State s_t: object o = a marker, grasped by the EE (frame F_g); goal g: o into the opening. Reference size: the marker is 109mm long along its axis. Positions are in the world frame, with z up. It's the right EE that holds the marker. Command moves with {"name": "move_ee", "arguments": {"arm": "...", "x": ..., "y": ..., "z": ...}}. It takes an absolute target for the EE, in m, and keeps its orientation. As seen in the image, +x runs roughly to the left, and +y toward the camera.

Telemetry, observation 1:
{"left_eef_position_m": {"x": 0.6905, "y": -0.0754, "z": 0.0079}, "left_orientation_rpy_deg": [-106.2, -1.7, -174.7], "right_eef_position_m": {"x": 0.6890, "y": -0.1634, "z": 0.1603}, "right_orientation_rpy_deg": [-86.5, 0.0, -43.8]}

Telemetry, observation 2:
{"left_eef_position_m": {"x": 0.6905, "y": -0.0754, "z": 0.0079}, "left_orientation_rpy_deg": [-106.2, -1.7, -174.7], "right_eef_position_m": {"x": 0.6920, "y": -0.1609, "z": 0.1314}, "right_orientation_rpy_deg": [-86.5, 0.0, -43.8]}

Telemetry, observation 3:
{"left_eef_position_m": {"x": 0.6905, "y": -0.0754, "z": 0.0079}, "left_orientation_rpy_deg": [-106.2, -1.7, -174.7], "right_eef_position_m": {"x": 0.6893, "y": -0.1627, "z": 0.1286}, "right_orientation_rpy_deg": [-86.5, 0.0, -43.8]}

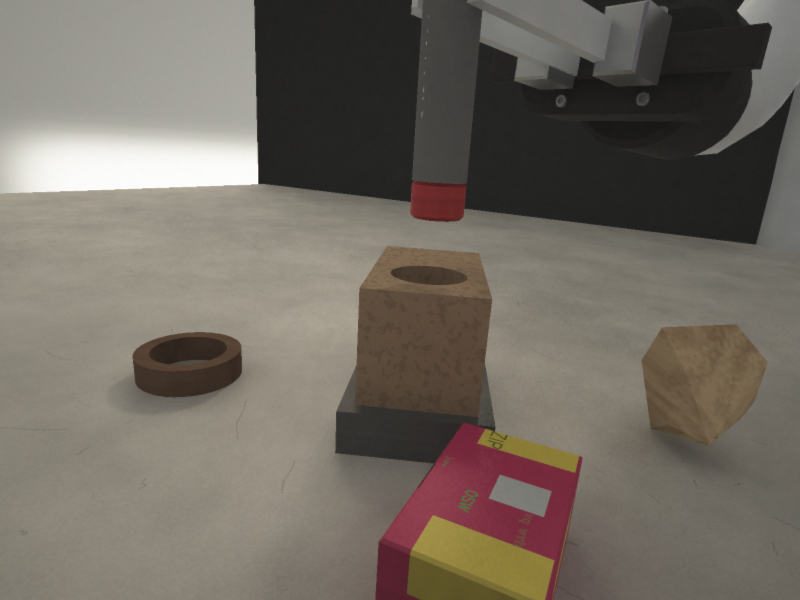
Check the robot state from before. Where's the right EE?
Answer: {"x": 0.6893, "y": -0.1627, "z": 0.1286}

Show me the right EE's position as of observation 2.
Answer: {"x": 0.6920, "y": -0.1609, "z": 0.1314}
